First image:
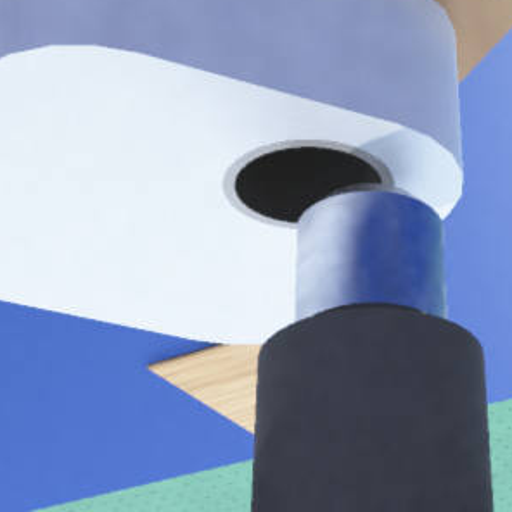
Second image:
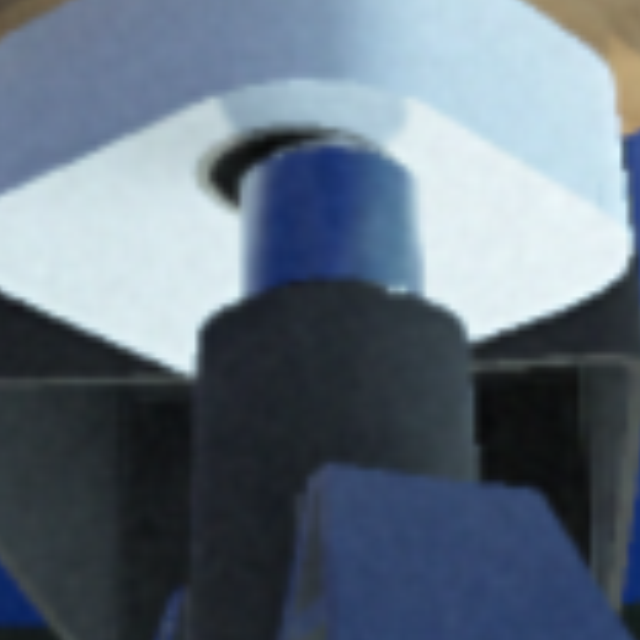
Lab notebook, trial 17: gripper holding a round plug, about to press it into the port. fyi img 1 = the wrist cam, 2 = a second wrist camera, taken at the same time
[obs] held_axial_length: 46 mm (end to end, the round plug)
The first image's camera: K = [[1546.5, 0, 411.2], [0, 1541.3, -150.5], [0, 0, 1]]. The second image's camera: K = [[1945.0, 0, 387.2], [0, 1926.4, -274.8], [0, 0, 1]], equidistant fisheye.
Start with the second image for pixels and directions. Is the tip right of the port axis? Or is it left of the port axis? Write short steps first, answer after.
Tip at [330, 169], port at [297, 176]
Gap along the axis ≈ 2.2 mm
Pushed straight in, it lands at [330, 143]
Its miss has a component of 33.4 px right
Scale that way ≈ 13.64 px/mm
Offset = 33.4 / 13.64 = 2.4 mm
Answer: Right

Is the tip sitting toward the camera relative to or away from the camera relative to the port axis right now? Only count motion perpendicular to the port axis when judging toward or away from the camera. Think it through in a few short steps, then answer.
The second image: tip at [330, 169], port at [297, 176]
The first image: tip at [369, 209], port at [308, 186]
Let g be the gap along the axis, d the offset away from the second image's camera, and s the offset to the right in the second image
s ≈ 2.4 mm
In the second image it looks -0.6 mm out along the axis: 0.87 g + 0.5 d = -0.6
In the first image it looks 5.5 mm across the axis (right is positive): -0.91 d + 0.41 s = 5.5
Solving: g = 2.2 mm, d = -5.0 mm
Answer: Toward

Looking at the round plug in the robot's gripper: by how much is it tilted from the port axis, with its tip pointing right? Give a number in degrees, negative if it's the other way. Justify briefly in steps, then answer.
Tip at [330, 169]
20 mm back along its center line: [333, 423]
If it were straight, that would be at [333, 423]
The difference has a component of 0.0 px left
At about 15.09 px/mm, that's 0.0 / 15.09 = 0.0 mm
Its back end leans asin(0.0 / 20) = 0° that way
Answer: 0

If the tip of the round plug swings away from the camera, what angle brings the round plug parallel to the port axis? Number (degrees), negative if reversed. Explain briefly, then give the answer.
If it were straight, the round plug would be seen about 60° from end-on
It's seen about 60° from end-on
Its back end leans 60 - 60 = 0°
Answer: 0
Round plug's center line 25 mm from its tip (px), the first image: [372, 496]
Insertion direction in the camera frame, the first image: [-0.03, -0.73, 0.68]
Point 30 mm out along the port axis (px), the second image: [298, 554]
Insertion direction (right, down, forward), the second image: [-0.03, -0.73, 0.68]
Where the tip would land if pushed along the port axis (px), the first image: [369, 188]
